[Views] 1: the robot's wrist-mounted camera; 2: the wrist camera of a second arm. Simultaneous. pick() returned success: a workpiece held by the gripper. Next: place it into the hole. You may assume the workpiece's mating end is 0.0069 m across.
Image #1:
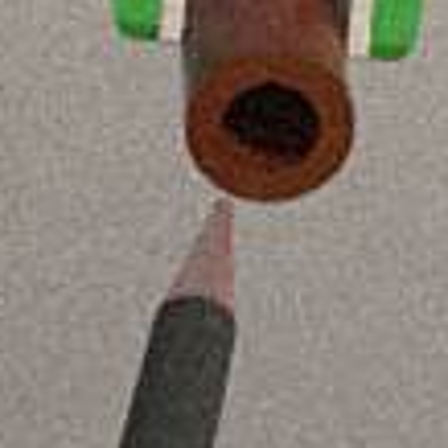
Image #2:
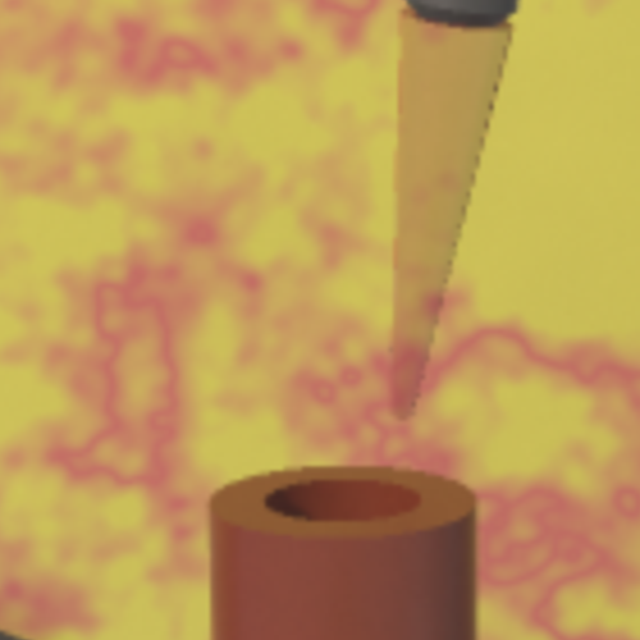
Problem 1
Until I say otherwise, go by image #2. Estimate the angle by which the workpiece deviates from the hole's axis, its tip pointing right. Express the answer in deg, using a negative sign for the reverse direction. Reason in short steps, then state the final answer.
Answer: Tip at [400, 416]
20 mm back along its center line: [445, 100]
If it were straight, that would be at [397, 93]
The difference has a component of 47.5 px right
At about 16.59 px/mm, that's 47.5 / 16.59 = 2.9 mm
Its tail end leans asin(2.9 / 20) = 8° that way, so its tip points left
So: -8

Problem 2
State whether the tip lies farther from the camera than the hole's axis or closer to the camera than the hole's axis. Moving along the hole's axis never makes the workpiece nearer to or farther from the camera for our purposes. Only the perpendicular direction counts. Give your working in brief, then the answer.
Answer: Image #2: tip at [400, 416], hole at [342, 499]
Image #1: tip at [224, 203], hole at [270, 127]
Let g be the gap along the axis, d the offset away from image #2's camera, and s the offset to the right in image #2
s ≈ 3.6 mm
In image #2 it looks 5.1 mm out along the axis: 0.96 g + 0.27 d = 5.1
In image #1 it looks 6.4 mm out along the axis: 0.47 g + 0.86 d - 0.21 s = 6.4
Solving: g = 3.5 mm, d = 6.4 mm
So: Farther

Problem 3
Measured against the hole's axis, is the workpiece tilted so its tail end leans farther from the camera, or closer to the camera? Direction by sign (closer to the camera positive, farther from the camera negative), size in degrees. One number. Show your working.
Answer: If it were straight, the workpiece would be seen about 76° from end-on
It's seen about 72° from end-on
Its tail end leans 76 - 72 = 4° closer to the camera, so its tip points farther from the camera
So: 4

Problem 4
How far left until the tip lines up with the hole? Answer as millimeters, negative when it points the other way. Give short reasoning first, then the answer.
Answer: Tip at [400, 416], hole at [342, 499]
Gap along the axis ≈ 3.5 mm
Pushed straight in, it lands at [401, 471]
Its miss has a component of 58.8 px right
Scale that way ≈ 16.49 px/mm
Offset = 58.8 / 16.49 = 3.6 mm
So: 3.6
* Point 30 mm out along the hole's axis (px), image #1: [289, 299]
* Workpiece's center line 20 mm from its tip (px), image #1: [201, 300]
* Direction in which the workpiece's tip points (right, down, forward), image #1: [0.12, -0.32, 0.94]
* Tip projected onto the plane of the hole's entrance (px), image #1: [223, 184]

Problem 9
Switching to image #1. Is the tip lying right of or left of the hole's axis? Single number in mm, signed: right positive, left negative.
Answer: -4.9

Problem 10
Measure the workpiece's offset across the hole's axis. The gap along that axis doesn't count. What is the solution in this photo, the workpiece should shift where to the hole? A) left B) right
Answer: B

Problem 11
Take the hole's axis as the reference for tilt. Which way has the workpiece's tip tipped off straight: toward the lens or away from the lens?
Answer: Away from the lens, by 6°.

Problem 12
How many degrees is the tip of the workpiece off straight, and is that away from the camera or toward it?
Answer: 6°, away from the camera
